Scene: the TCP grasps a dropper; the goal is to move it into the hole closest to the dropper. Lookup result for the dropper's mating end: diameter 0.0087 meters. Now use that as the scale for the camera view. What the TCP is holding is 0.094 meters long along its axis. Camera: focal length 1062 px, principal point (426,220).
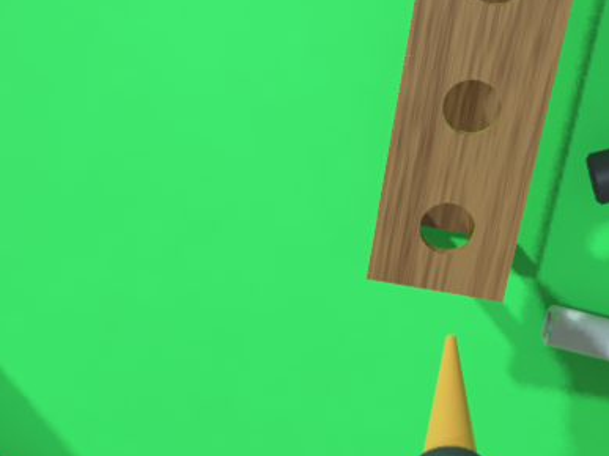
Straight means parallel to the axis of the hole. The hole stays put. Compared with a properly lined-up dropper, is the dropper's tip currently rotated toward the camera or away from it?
The tip is rotated 6° toward the camera.
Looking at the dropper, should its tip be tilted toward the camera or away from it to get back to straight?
away
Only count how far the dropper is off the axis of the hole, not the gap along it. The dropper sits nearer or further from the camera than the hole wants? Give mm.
Further, 5 mm.
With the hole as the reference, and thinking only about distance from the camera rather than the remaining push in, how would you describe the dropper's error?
Further from the camera than the target
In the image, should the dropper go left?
Yes
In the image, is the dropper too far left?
No
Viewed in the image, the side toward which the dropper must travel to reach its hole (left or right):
Left
